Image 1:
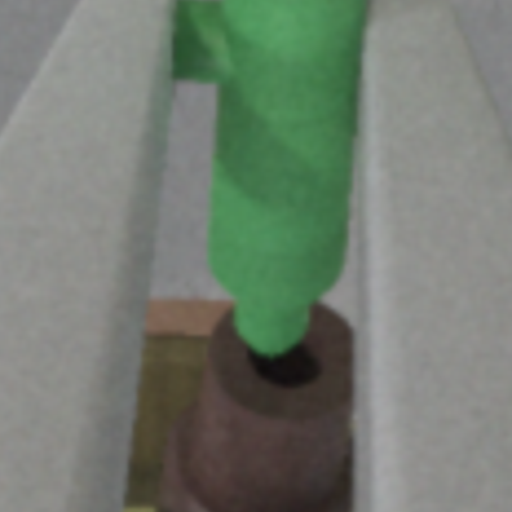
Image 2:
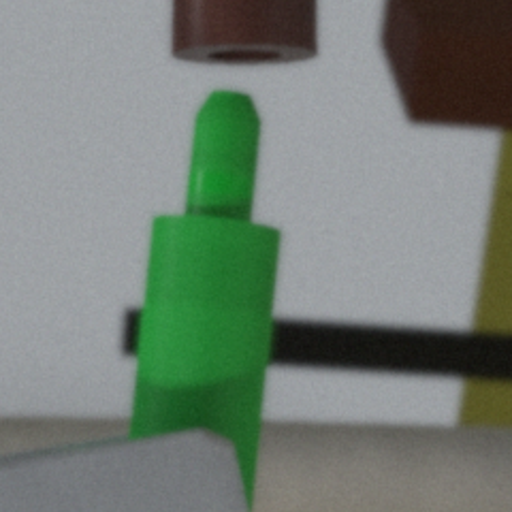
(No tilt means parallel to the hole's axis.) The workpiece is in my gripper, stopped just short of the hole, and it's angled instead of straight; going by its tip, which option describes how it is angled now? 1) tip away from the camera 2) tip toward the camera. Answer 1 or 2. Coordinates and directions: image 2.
1
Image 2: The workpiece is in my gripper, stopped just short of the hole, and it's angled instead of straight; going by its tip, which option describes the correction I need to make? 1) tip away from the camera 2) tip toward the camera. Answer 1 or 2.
2
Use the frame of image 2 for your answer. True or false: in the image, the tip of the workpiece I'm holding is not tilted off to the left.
True
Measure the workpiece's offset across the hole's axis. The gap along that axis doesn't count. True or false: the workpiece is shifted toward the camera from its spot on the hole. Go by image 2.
True
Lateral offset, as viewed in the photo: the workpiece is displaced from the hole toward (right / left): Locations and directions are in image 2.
Left
